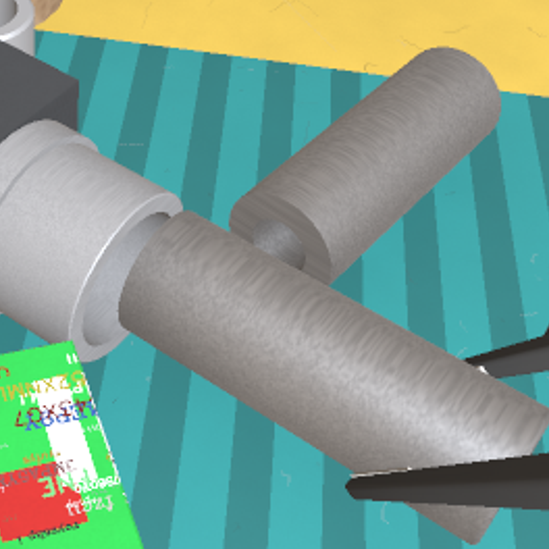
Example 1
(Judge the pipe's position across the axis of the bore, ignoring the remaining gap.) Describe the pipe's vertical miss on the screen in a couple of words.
Too far up
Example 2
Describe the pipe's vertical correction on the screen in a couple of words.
Move it down
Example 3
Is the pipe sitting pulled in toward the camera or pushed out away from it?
Pushed out away from the camera, 14 mm.
